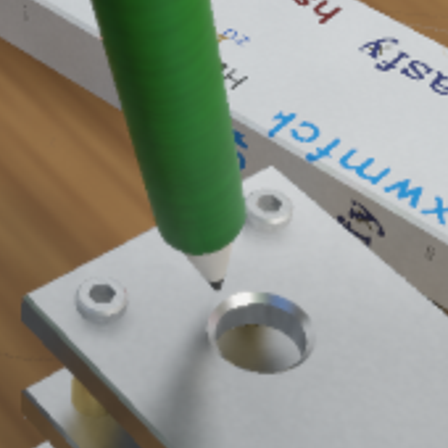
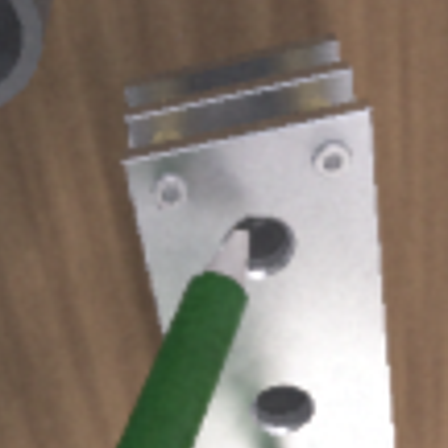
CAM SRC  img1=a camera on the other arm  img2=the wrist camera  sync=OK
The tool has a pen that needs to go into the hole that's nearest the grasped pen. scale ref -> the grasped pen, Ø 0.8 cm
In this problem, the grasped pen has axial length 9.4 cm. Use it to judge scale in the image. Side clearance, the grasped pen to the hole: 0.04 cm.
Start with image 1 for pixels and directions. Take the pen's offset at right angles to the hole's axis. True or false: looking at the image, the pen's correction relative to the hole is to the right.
True
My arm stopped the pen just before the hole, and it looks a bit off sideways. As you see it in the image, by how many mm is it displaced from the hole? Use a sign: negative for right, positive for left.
+4.8 mm
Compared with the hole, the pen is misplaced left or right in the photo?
Left
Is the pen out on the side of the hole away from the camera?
Yes
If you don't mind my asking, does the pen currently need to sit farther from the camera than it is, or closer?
closer
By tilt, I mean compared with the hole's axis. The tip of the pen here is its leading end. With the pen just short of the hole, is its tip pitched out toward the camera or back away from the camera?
Back away from the camera
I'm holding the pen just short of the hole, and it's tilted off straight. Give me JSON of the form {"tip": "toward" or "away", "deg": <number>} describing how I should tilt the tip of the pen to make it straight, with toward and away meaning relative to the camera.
{"tip": "toward", "deg": 20}
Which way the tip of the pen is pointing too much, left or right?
It points too much to the right.
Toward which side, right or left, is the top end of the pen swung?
left
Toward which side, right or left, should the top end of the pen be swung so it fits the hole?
right
